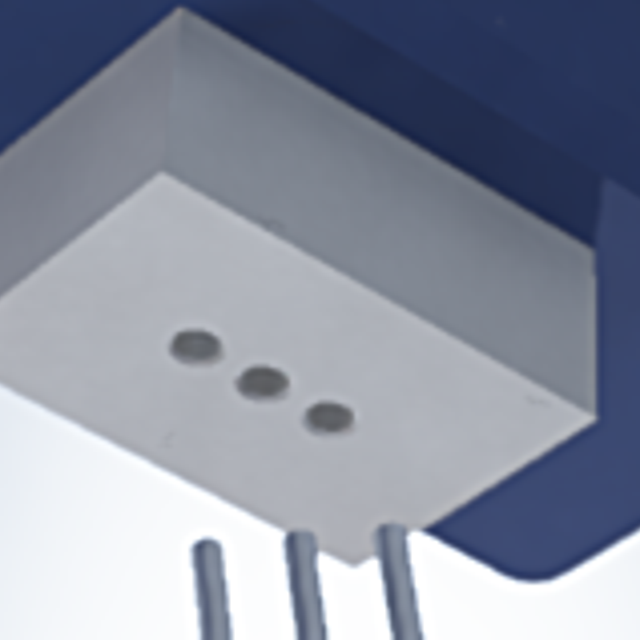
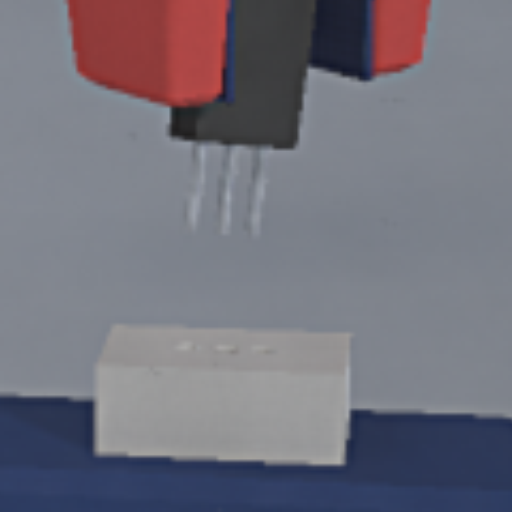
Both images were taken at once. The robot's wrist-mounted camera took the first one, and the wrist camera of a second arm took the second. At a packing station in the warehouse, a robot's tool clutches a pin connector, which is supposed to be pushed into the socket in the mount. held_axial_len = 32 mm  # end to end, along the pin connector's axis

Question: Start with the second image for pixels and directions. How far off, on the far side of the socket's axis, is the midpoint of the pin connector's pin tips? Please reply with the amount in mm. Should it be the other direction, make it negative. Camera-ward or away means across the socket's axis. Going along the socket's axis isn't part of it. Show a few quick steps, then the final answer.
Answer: The second image: tip at (220, 234), socket at (225, 348)
The first image: tip at (298, 540), socket at (264, 384)
Let g be the gap along the axis, d the offset away from the second image's camera, and s the offset to the right in the second image
s ≈ -0.7 mm
In the second image it looks 10.9 mm out along the axis: 0.97 g + 0.25 d = 10.9
In the first image it looks 5.7 mm out along the axis: 0.8 g - 0.5 d + 0.32 s = 5.7
Solving: g = 10.1 mm, d = 4.3 mm
Final answer: 4.3
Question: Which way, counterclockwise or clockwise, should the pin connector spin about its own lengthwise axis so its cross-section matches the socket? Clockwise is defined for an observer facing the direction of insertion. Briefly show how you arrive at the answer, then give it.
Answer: Across its tip, its midline runs from (183, 231) to (256, 236)
Matched to the socket, that would run from (176, 229) to (264, 239)
So it's rolled about 38° counterclockwise
Final answer: clockwise
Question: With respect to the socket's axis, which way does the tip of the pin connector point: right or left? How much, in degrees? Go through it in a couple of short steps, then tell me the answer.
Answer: Tip at (220, 234)
20 mm back along its center line: (247, 25)
If it were straight, that would be at (224, 27)
The difference has a component of 22.7 px right
At about 10.9 px/mm, that's 22.7 / 10.9 = 2.1 mm
Its rear end leans asin(2.1 / 20) = 6° that way, so its tip points left
Final answer: 6 deg left
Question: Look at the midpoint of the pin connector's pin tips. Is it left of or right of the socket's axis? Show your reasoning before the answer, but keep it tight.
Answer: Tip at (220, 234), socket at (225, 348)
Gap along the axis ≈ 10.1 mm
Pushed straight in, it lands at (218, 337)
Its miss has a component of 7.7 px left
Scale that way ≈ 10.75 px/mm
Offset = 7.7 / 10.75 = 0.7 mm
Final answer: left
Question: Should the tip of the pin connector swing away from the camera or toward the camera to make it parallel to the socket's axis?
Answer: away
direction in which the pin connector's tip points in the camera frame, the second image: [-0.10, 0.99, 0.12]
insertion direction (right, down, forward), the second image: [0.04, 0.97, 0.24]
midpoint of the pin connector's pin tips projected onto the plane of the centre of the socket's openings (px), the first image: (312, 326)
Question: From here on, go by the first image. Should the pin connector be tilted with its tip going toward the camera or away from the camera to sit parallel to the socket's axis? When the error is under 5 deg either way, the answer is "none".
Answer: none
